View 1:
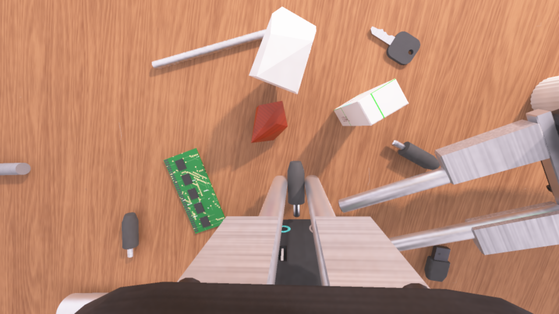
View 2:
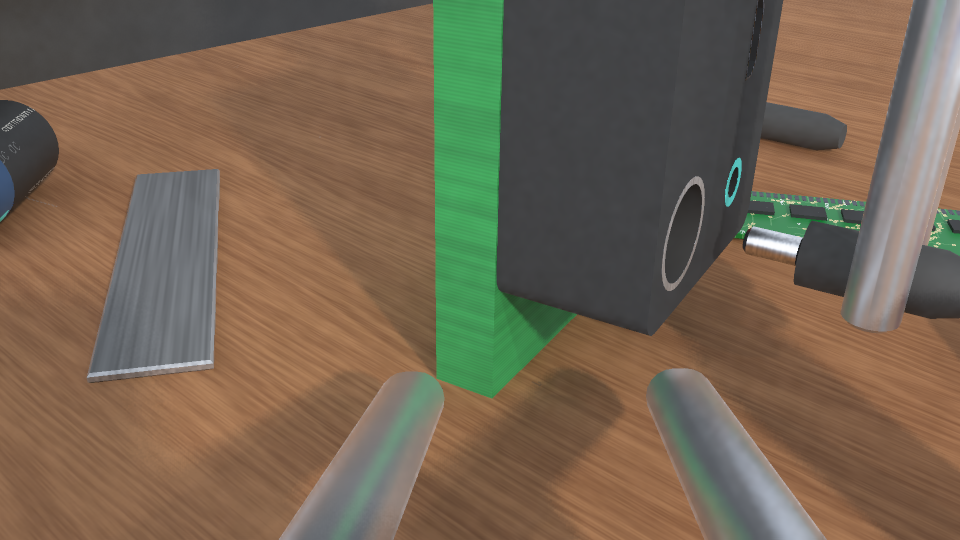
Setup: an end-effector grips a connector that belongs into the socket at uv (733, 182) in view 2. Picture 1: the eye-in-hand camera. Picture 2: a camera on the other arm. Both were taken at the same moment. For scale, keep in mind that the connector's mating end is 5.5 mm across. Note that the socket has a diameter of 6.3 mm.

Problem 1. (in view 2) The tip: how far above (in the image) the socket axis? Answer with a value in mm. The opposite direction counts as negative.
-10.3

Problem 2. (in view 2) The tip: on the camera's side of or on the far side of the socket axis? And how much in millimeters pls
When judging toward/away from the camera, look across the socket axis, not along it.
camera's side, 6.3 mm

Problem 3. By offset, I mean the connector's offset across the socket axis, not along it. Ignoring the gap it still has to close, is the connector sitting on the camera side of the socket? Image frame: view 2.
Yes
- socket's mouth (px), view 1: [283, 228]
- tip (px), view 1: [296, 216]
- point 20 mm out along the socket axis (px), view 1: [282, 202]
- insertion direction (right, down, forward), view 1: [0.03, 0.99, 0.13]
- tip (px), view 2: [745, 239]
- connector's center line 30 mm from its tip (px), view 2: [912, 278]
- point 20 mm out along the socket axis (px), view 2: [836, 203]
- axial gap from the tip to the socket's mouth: 6.5 mm
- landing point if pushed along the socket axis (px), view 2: [712, 231]
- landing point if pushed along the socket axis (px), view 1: [296, 224]
